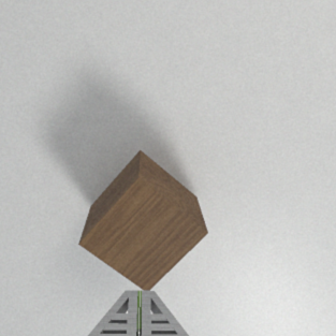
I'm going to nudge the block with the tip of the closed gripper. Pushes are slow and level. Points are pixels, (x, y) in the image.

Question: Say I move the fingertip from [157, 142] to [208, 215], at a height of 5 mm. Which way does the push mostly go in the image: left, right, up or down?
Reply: down

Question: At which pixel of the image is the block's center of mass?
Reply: [143, 218]

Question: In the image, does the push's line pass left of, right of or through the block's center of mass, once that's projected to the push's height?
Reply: Right of it

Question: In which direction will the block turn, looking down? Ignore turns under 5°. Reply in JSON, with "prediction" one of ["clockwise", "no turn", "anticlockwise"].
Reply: {"prediction": "clockwise"}
